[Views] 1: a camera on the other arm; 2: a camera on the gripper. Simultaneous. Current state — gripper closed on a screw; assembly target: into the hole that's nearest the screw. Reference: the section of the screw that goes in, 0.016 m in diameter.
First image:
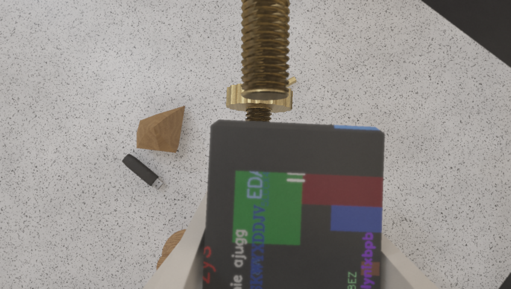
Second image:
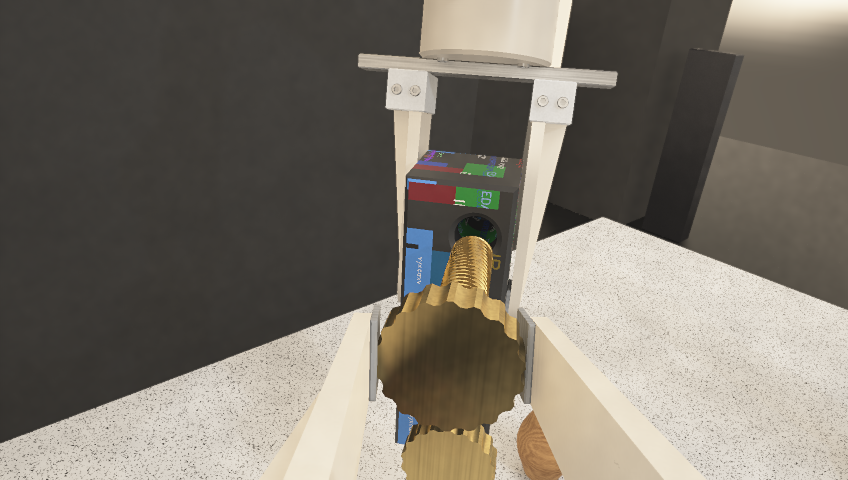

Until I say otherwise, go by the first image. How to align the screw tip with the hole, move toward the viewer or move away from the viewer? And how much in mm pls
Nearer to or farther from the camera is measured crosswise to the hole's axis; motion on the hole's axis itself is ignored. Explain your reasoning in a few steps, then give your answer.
The first image: tip at (265, 96), hole at (264, 128)
The second image: tip at (471, 254), hole at (474, 238)
Let g be the gap along the axis, d the offset away from the first image's camera, and s the offset to the right in the first image
s ≈ -0.4 mm
In the first image it looks 10.2 mm out along the axis: 1.0 g - 0.09 d = 10.2
In the second image it looks 6.2 mm out along the axis: 0.38 g + 0.91 d + 0.14 s = 6.2
Solving: g = 10.4 mm, d = 2.5 mm
Answer: 2.5 mm toward
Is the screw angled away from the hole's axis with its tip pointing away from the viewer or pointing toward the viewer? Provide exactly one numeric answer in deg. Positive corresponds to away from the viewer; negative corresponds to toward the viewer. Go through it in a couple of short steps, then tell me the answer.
Tip at (265, 96)
30 mm back along its center line: (265, 4)
If it were straight, that would be at (269, 5)
The difference has a component of 0.4 px toward the viewer
At about 1.41 px/mm, that's 0.4 / 1.41 = 0.3 mm
Its rear end leans asin(0.3 / 30) = 1° that way, so its tip points away from the viewer
Answer: +1
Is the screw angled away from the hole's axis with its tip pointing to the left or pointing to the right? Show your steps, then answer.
Tip at (265, 96)
30 mm back along its center line: (265, 4)
If it were straight, that would be at (269, 5)
The difference has a component of 3.6 px to the left
At about 3.08 px/mm, that's 3.6 / 3.08 = 1.2 mm
Its rear end leans asin(1.2 / 30) = 2° that way, so its tip points to the right
Answer: Right
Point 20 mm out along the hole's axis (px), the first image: (267, 65)
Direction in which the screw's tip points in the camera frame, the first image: [-0.01, 1.00, -0.03]
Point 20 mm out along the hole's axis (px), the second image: (468, 258)
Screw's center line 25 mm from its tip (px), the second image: (465, 283)
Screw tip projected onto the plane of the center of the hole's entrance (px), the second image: (475, 244)
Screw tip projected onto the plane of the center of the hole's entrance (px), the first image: (263, 129)
